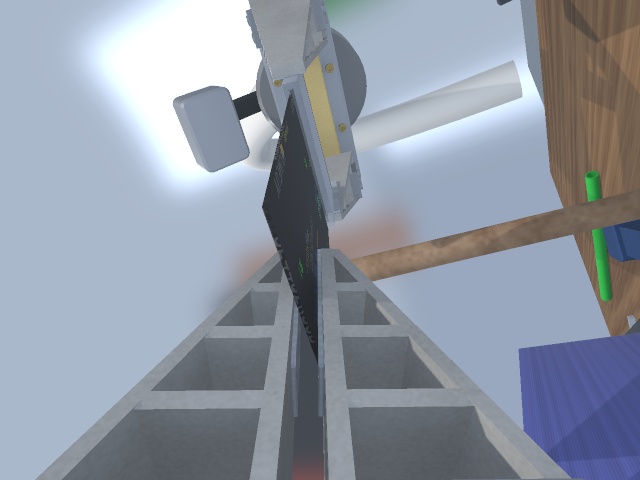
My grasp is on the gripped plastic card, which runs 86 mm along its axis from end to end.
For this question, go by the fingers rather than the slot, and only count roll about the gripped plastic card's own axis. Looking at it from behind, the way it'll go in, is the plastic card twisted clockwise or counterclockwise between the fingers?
counterclockwise
